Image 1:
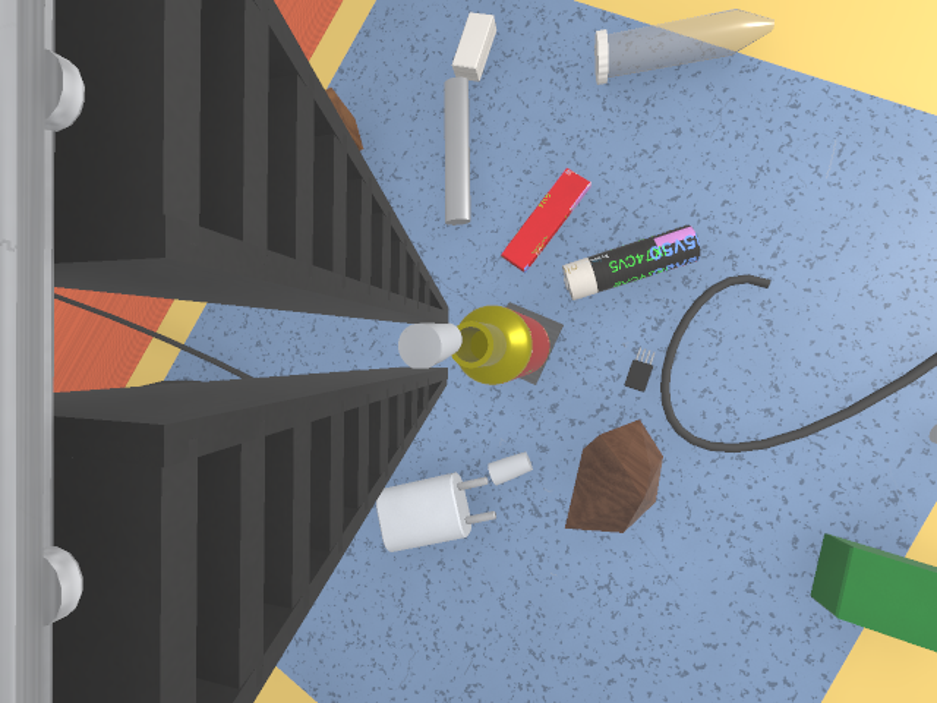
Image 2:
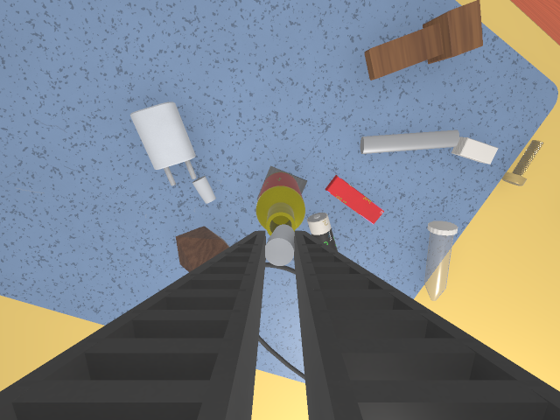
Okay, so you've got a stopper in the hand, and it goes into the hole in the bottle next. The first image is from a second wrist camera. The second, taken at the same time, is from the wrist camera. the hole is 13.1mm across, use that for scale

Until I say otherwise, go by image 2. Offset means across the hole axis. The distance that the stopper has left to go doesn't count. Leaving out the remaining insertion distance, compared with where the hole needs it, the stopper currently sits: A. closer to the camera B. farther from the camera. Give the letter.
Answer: A
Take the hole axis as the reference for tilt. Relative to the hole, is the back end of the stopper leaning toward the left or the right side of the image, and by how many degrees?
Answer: Toward the left side, 7 degrees
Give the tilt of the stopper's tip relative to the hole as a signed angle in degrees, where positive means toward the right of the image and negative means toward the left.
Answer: +7°
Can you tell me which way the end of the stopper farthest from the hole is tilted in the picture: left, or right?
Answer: Left
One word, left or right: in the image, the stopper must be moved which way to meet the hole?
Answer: left
